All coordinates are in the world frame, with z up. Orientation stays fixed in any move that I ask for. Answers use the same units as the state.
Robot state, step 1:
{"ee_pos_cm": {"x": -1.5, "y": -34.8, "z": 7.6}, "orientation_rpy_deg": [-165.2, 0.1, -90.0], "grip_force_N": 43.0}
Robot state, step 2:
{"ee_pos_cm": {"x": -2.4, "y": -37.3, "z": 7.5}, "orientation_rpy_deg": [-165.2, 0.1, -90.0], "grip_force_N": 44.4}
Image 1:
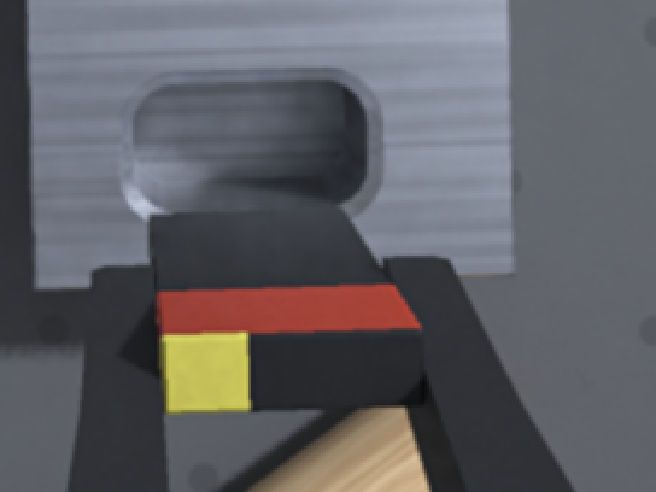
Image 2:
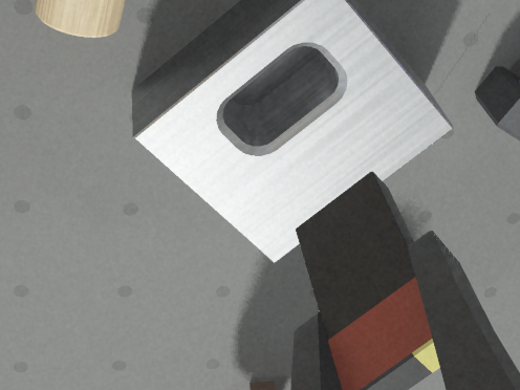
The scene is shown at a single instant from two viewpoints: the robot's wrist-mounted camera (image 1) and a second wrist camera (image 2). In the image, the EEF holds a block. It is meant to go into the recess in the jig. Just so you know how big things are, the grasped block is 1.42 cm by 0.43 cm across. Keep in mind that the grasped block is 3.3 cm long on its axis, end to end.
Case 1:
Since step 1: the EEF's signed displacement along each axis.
{"x": -0.9, "y": -2.5, "z": -0.1}

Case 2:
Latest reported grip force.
44.4 N

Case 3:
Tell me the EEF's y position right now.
-37.3

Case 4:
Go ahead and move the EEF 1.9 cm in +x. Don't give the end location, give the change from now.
{"x": 1.9, "y": 0.0, "z": 0.0}
